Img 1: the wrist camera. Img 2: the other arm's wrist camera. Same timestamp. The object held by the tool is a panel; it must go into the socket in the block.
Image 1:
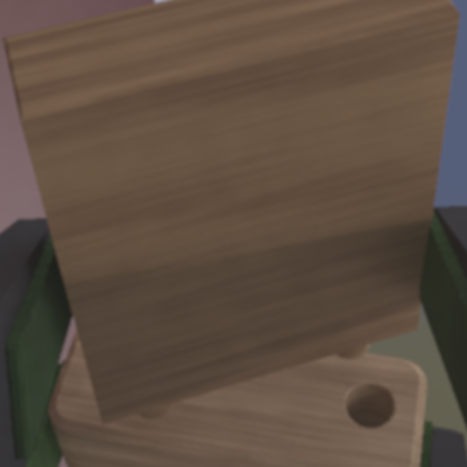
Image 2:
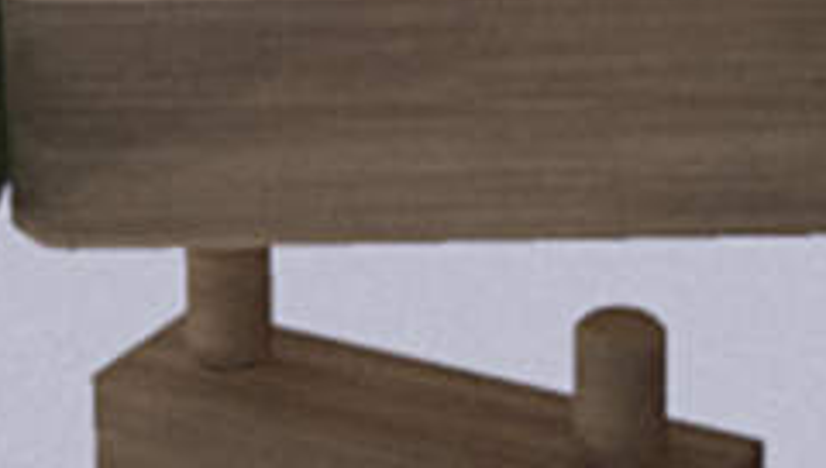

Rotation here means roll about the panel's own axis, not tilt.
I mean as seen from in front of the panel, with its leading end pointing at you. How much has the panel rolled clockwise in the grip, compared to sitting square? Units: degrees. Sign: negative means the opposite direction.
16

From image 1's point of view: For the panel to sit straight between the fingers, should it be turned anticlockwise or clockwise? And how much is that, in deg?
Clockwise, 16 deg
